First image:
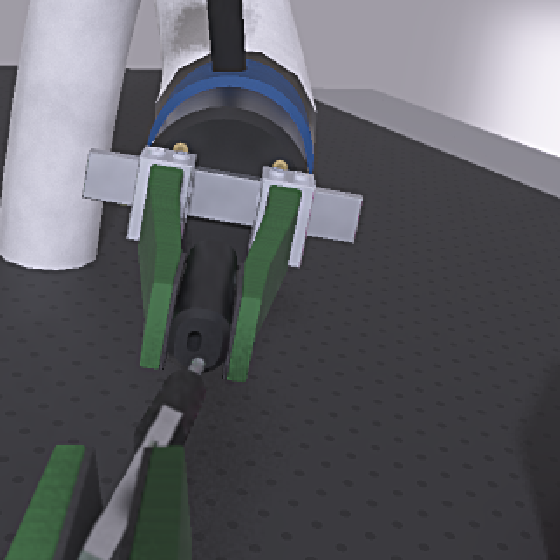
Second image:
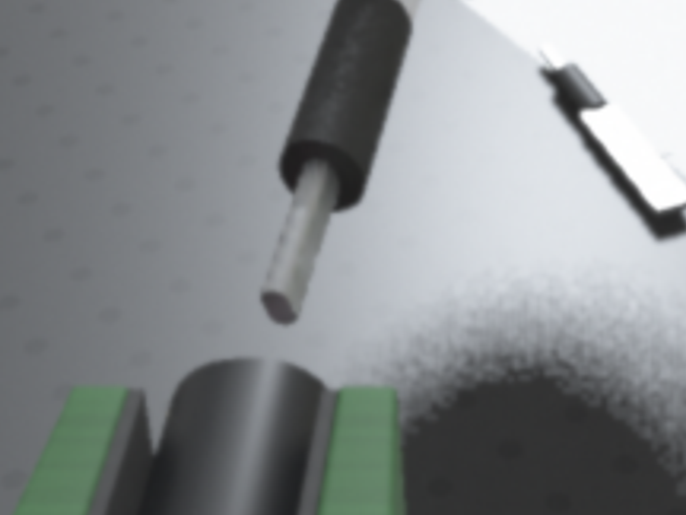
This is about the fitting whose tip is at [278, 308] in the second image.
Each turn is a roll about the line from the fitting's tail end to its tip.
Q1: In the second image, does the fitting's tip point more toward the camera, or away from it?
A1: toward
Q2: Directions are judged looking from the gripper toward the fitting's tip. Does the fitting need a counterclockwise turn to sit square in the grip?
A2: yes
